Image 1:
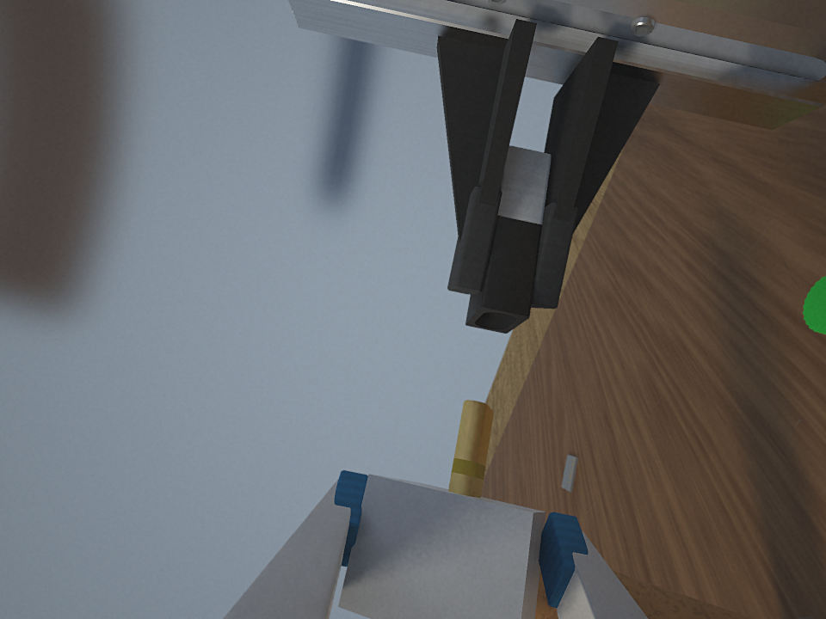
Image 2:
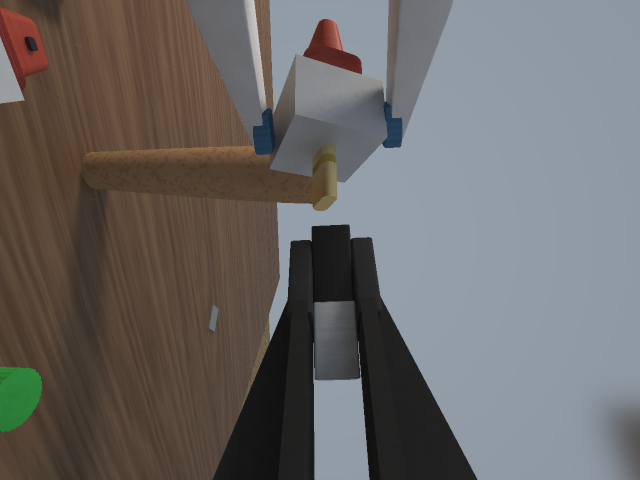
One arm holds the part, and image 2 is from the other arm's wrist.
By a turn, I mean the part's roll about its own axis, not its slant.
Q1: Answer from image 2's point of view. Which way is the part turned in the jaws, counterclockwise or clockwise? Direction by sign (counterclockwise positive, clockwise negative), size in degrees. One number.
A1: -24
